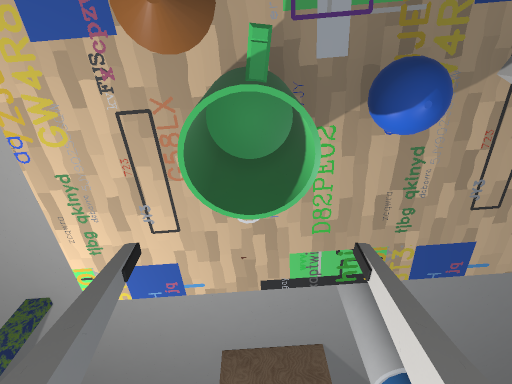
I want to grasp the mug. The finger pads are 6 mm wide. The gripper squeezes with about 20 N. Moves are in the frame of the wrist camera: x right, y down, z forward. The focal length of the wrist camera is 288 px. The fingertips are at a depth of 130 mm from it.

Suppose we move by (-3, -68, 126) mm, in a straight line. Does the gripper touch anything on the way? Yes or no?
No
